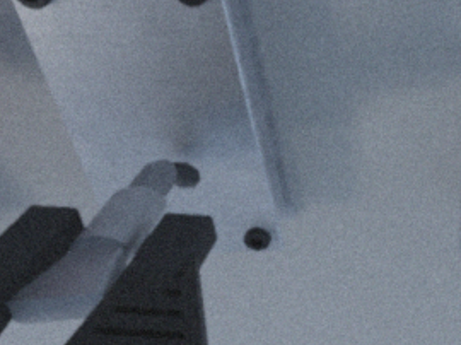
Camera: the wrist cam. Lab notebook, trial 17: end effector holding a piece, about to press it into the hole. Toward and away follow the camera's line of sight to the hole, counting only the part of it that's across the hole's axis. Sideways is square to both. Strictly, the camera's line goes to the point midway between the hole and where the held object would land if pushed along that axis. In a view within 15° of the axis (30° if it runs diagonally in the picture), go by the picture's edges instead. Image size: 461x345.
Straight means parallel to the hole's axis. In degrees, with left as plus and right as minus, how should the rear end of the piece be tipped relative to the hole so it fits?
-2°
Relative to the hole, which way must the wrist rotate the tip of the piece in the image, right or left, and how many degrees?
Left, 2 degrees
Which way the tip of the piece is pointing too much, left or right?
It points too much to the right.
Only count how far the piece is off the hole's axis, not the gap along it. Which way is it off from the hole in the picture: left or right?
Left
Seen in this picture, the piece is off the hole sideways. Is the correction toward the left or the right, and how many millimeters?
Toward the right, 4.1 mm
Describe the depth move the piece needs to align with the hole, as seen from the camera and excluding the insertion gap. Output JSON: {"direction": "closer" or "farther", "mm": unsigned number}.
{"direction": "farther", "mm": 3.5}
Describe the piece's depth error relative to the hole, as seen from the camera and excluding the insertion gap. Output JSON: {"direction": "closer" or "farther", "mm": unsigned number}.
{"direction": "closer", "mm": 3.5}
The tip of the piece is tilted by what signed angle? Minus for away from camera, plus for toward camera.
+2°
